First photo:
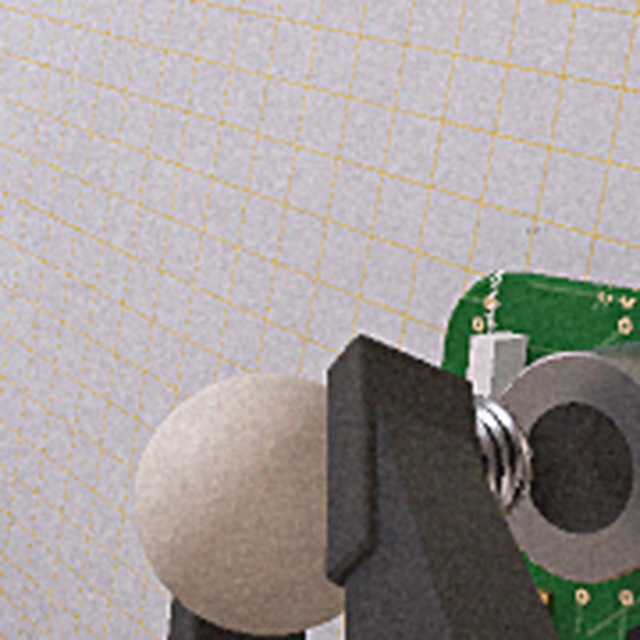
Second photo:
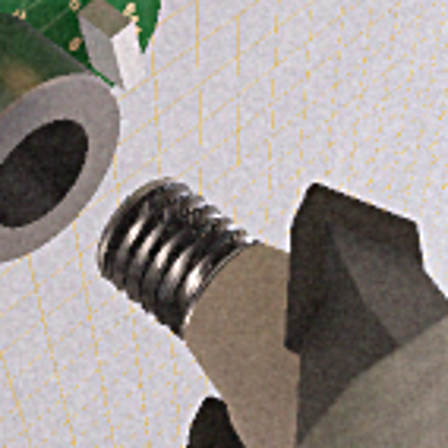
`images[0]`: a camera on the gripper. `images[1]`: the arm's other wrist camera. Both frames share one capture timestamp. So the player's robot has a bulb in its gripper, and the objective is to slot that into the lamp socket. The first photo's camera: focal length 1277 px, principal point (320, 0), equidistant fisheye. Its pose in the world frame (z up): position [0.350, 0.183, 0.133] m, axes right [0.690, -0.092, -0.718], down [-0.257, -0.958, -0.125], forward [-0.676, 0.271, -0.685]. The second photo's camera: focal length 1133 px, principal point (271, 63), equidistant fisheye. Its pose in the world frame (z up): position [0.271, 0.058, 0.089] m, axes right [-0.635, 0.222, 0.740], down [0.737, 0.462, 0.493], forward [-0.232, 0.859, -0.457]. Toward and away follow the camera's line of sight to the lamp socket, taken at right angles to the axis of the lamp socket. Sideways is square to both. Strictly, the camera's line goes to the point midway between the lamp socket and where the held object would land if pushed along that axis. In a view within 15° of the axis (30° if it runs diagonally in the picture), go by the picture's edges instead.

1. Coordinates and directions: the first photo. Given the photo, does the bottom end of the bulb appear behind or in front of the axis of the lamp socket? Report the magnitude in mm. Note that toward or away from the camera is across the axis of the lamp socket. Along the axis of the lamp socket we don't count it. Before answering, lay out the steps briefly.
The first photo: leading end at (482, 458), lamp socket at (576, 468)
The second photo: leading end at (138, 226), lamp socket at (39, 174)
Let g be the gap along the axis, d the offset away from the first photo's camera, and s the offset downward in the first photo
s ≈ -3.6 mm
In the first photo it looks 9.0 mm out along the axis: 0.59 g + 0.81 d + 0.02 s = 9.0
In the second photo it looks 12.1 mm out along the axis: 0.84 g - 0.08 d - 0.54 s = 12.1
Solving: g = 12.3 mm, d = 2.2 mm
So: 2.2 mm behind

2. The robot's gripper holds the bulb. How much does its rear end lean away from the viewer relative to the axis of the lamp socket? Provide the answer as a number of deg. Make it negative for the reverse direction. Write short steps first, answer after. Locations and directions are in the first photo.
If it were straight, the bulb would be seen about 40° from end-on
It's seen about 41° from end-on
Its rear end leans 41 - 40 = 1° away from the viewer, so its leading end points toward the viewer
So: 1

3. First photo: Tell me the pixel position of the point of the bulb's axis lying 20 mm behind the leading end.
(342, 489)

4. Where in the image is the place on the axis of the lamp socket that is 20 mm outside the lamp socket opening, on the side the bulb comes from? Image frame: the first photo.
(458, 500)

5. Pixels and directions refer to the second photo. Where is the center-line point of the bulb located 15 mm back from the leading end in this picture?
(238, 304)

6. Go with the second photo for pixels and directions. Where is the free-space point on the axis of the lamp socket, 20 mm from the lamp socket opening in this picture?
(161, 277)

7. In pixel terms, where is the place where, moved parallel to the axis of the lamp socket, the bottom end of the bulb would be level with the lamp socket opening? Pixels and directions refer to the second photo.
(66, 166)

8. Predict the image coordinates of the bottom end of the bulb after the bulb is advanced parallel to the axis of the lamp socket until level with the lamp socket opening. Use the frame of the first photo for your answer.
(552, 441)
